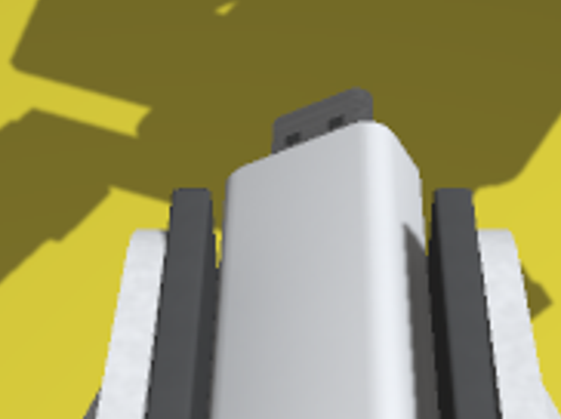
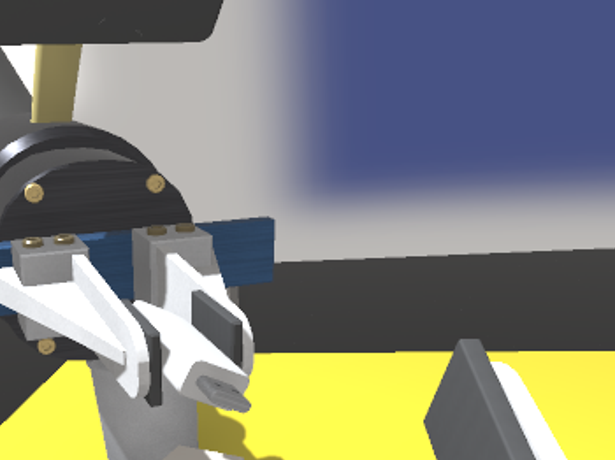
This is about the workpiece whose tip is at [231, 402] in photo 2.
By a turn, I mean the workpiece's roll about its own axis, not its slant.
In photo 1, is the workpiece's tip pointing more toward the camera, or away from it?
away
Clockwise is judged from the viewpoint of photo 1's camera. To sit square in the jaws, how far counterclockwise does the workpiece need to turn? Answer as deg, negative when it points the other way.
-28
